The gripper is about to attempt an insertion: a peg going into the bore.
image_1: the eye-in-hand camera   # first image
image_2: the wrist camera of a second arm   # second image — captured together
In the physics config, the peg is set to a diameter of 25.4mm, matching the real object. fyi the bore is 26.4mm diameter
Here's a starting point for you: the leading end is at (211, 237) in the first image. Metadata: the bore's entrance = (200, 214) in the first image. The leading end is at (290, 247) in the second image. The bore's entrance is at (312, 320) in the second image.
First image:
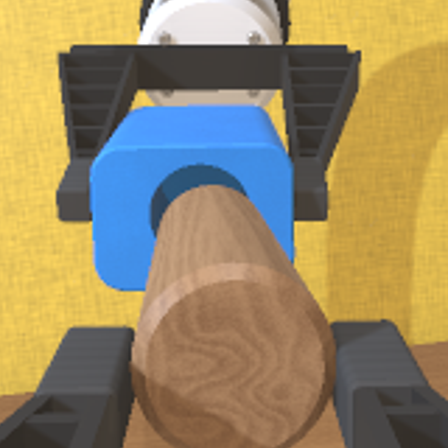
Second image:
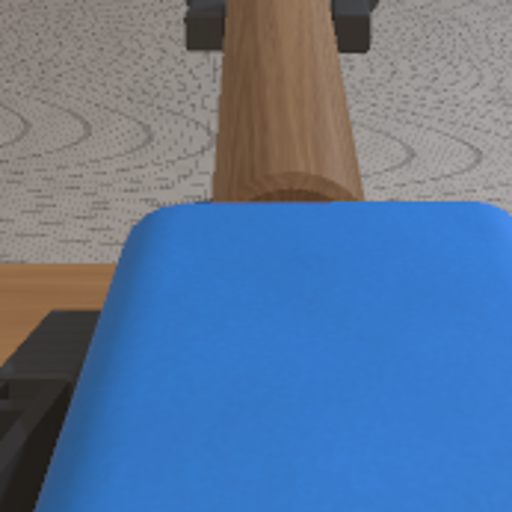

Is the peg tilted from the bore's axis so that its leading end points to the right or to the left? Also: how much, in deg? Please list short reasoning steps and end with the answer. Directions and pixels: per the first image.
Leading end at (211, 237)
50 mm back along its center line: (219, 283)
If it were straight, that would be at (212, 316)
The difference has a component of 8.1 px to the right
At about 5.64 px/mm, that's 8.1 / 5.64 = 1.4 mm
Its rear end leans asin(1.4 / 50) = 2° that way, so its leading end points to the left
So: left, 2 degrees
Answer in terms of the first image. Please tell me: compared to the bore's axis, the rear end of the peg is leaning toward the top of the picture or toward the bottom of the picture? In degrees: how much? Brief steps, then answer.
Leading end at (211, 237)
50 mm back along its center line: (219, 283)
If it were straight, that would be at (212, 316)
The difference has a component of 32.1 px toward the top of the picture
At about 5.37 px/mm, that's 32.1 / 5.37 = 6.0 mm
Its rear end leans asin(6.0 / 50) = 7° that way, so its leading end points toward the bottom of the picture
So: up, 7 degrees
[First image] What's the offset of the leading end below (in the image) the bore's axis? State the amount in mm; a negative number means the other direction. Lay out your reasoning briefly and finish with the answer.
Leading end at (211, 237), bore at (200, 214)
Gap along the axis ≈ 20.3 mm
Pushed straight in, it lands at (211, 216)
Its miss has a component of 1.8 px toward the bottom of the picture
Scale that way ≈ 3.76 px/mm
Offset = 1.8 / 3.76 = 0.5 mm
So: 0.5
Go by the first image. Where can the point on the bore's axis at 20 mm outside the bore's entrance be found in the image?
(199, 235)
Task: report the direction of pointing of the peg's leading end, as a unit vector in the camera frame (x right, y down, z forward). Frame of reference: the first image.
[-0.06, -0.06, 1.00]
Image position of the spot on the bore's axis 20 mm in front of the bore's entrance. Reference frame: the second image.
(309, 245)
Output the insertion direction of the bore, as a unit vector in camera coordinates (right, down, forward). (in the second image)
[0.04, 0.39, -0.92]
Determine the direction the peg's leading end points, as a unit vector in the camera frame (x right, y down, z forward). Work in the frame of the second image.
[0.07, 0.49, -0.87]
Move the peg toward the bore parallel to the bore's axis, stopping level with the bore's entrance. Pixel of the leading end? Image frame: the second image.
(290, 324)
